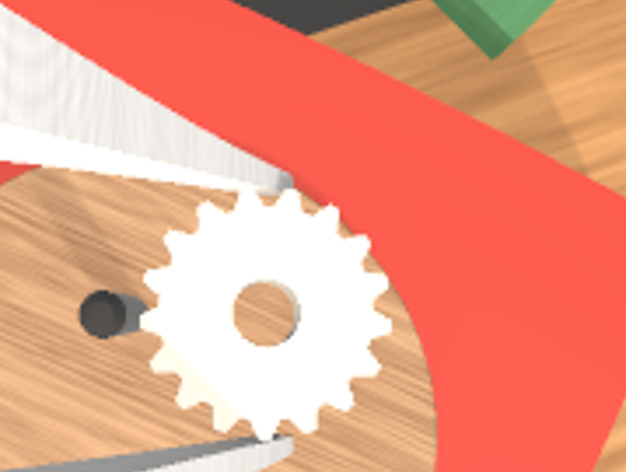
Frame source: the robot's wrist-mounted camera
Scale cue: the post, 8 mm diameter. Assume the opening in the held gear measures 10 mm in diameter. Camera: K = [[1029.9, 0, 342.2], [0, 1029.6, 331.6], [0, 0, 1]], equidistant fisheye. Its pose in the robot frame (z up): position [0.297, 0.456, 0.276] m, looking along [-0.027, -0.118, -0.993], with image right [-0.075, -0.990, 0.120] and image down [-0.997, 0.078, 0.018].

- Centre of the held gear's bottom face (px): (262, 315)
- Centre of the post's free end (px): (101, 314)
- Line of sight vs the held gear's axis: 4°
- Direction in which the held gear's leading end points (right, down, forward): [-0.14, 0.02, 0.99]
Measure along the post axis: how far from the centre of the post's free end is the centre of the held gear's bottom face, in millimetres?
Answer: Can't tell exactly when looking along the axis: about 0 to 16 mm. A side view would help.
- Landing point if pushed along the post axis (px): (260, 315)
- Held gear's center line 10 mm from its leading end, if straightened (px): (265, 315)
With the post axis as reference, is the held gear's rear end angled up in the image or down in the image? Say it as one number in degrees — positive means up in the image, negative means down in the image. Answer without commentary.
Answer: 2
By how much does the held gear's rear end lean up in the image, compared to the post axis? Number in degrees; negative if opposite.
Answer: 2
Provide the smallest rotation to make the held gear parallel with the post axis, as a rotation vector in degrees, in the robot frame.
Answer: [-1, -2, 0]
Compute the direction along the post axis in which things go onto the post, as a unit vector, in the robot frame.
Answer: [0.00, 0.00, -1.00]
